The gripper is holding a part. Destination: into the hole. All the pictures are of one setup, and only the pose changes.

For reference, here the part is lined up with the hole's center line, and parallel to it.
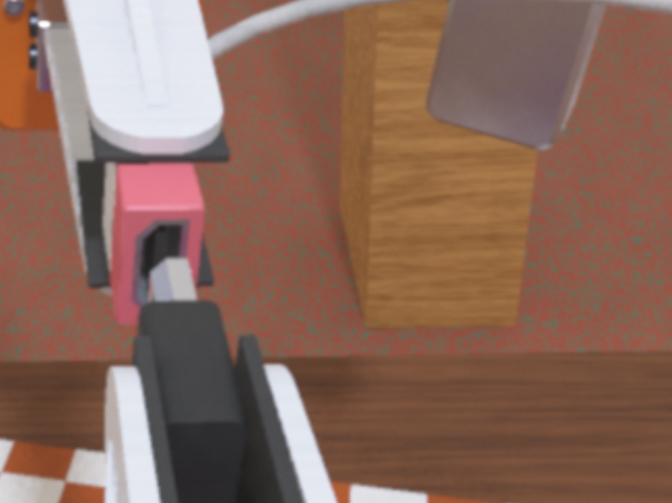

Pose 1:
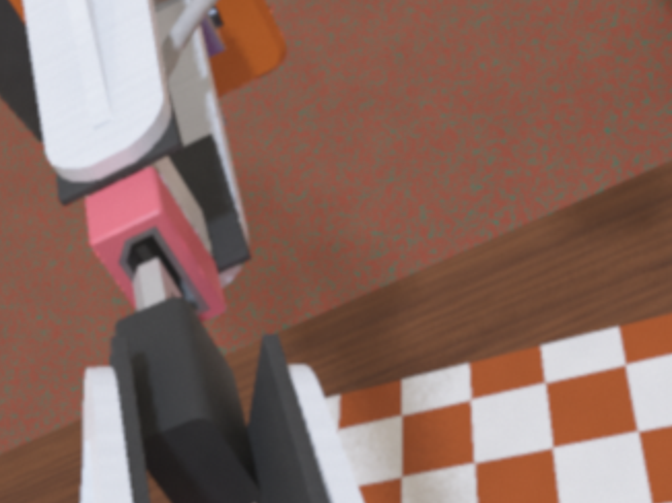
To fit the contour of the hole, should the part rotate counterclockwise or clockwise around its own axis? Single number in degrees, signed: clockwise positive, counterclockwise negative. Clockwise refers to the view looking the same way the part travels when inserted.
-1
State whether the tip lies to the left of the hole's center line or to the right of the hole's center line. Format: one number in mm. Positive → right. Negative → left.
0.1
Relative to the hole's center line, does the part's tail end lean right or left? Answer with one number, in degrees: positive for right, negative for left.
0
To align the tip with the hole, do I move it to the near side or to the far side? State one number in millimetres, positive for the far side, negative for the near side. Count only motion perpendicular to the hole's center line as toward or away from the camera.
0.0
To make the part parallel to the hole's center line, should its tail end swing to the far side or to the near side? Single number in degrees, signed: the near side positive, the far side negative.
0

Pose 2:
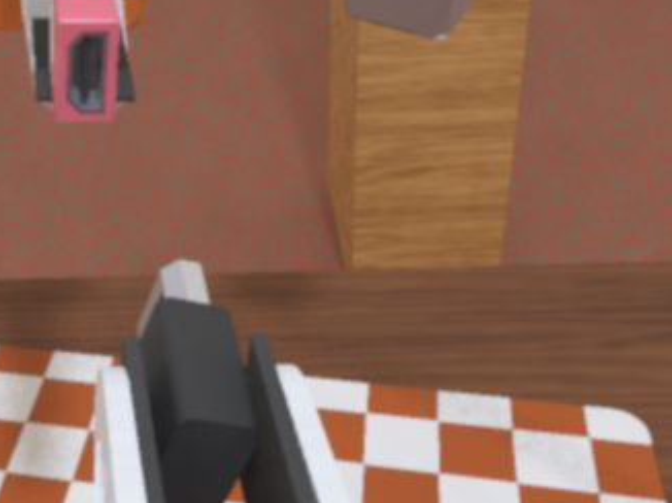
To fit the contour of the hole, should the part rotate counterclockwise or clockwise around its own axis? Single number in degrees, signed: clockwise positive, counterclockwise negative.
-14
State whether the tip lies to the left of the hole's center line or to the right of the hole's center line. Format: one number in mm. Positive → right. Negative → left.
6.0
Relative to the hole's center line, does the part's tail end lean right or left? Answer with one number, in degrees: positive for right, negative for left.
0
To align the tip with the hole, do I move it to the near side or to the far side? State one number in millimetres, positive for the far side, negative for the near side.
-2.0
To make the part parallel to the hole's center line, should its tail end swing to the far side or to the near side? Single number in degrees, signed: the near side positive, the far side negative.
0

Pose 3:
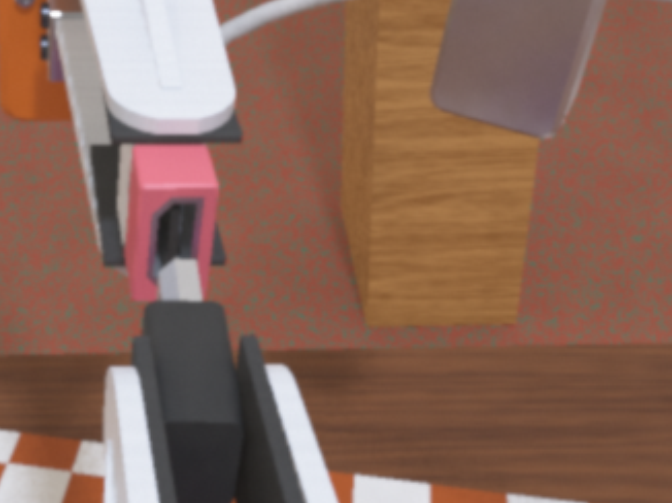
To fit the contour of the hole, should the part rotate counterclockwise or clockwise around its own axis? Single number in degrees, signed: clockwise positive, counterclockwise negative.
0
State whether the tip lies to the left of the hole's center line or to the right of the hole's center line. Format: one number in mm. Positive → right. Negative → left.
-1.5
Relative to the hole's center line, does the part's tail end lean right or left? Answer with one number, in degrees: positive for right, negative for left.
-3
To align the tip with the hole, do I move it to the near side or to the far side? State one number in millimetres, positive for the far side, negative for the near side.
0.4
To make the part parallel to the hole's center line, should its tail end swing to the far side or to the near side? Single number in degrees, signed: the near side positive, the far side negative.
-1

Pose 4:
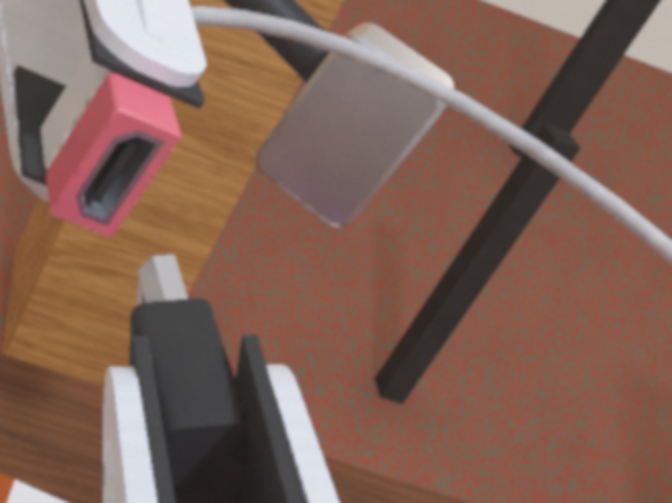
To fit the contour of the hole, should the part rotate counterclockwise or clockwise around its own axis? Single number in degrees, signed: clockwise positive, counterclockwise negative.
29
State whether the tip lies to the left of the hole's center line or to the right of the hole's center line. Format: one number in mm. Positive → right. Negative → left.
1.9
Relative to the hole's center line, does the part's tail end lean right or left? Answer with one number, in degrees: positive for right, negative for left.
2
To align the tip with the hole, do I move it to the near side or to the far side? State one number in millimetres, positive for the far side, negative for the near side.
-4.7
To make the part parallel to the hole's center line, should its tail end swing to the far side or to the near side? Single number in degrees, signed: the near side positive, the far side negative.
2

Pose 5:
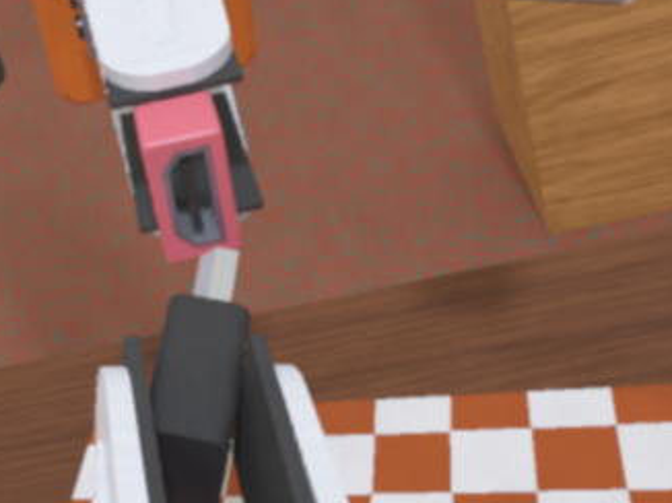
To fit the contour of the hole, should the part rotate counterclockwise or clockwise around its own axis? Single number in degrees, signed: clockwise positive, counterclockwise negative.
-14
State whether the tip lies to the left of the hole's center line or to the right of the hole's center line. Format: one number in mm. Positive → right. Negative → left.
0.0
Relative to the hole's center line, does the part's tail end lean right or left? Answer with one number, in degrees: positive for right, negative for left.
-18
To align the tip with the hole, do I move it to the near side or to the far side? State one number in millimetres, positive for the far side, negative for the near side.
-4.7
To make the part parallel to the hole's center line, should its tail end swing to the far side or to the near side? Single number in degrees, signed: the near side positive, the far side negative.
5
